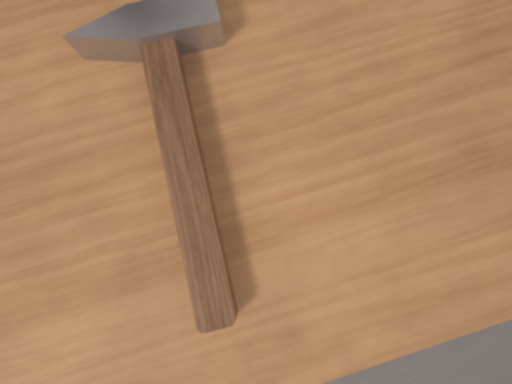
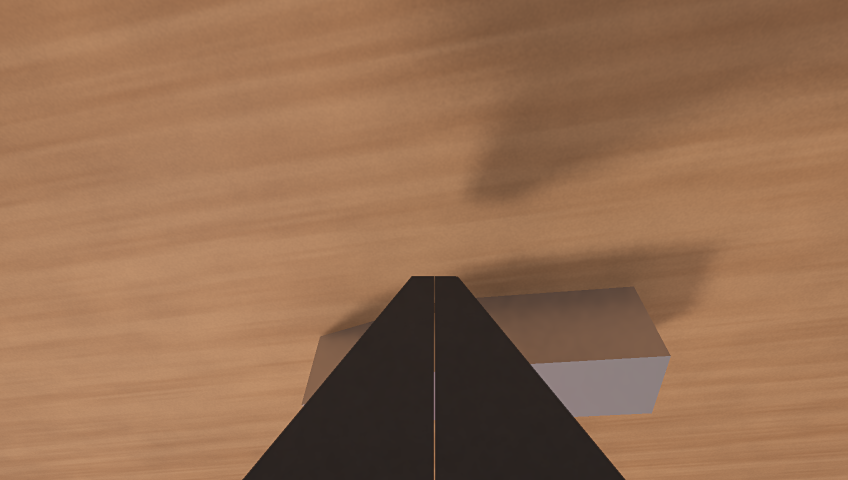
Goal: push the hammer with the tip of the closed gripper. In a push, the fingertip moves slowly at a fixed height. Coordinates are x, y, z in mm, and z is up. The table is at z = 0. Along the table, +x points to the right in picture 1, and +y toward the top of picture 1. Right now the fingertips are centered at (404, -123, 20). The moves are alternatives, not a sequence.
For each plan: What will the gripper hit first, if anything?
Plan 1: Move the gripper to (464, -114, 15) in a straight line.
Nothing
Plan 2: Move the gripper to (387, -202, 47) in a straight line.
Nothing
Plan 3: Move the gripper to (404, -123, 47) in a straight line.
Nothing
